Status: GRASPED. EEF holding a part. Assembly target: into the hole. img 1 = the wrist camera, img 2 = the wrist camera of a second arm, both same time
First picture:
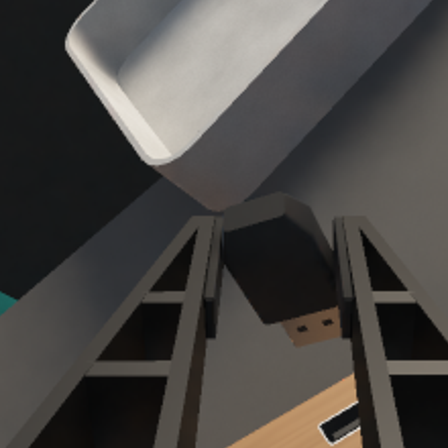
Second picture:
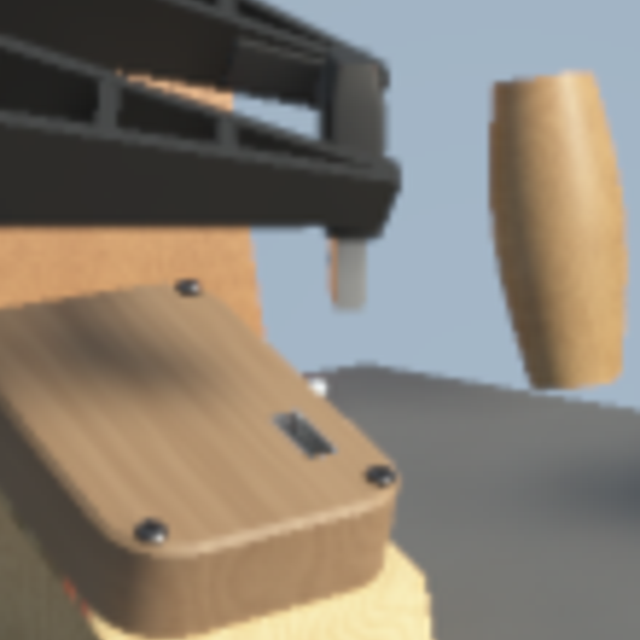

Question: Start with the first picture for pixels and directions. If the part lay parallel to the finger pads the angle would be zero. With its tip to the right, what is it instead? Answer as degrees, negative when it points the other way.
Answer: 21
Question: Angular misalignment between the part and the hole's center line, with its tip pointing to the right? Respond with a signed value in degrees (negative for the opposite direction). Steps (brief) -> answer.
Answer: Tip at [323, 331]
30 mm back along its center line: [269, 239]
If it were straight, that would be at [297, 223]
The difference has a component of 30.4 px to the left
At about 5.56 px/mm, that's 30.4 / 5.56 = 5.5 mm
Its back end leans asin(5.5 / 30) = 11° that way, so its tip points to the right
Answer: 11
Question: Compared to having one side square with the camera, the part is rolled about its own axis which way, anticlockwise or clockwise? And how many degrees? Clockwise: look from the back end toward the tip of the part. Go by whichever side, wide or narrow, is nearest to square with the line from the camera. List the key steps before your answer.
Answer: Across its tip, its midline runs from [295, 339] to [351, 324]
Square to the camera, that would run from [297, 347] to [348, 316]
So it's rolled about 21° clockwise
Answer: Clockwise, 21°
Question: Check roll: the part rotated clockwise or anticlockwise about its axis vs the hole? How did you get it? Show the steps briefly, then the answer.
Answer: Across its tip, its midline runs from [295, 339] to [351, 324]
Matched to the hole, that would run from [298, 349] to [347, 314]
So it's rolled about 26° clockwise
Answer: Clockwise
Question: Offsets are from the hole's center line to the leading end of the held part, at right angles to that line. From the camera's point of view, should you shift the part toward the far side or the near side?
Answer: The near side
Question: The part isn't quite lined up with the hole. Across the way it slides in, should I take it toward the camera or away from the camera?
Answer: toward
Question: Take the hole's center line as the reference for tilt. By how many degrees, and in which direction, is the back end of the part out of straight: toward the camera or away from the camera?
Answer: 4°, toward the camera
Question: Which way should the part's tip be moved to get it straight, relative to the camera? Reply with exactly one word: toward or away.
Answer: toward
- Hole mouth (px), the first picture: [350, 419]
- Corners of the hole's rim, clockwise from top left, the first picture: [318, 426], [368, 396], [381, 413], [331, 444]
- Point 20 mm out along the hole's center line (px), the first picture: [336, 360]
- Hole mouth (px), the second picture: [303, 434]
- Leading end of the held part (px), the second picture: [346, 299]
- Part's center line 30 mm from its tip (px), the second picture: [350, 108]
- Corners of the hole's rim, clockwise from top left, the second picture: [269, 417], [297, 411], [337, 451], [309, 458]
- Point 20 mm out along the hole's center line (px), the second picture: [317, 326]
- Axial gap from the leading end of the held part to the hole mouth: 24.2 mm
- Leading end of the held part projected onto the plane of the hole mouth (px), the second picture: [327, 429]
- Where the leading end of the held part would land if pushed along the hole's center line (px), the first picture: [340, 404]
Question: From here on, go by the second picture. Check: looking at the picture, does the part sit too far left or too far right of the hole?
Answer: Too far right
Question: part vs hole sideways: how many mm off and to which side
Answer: 3.8 mm, right
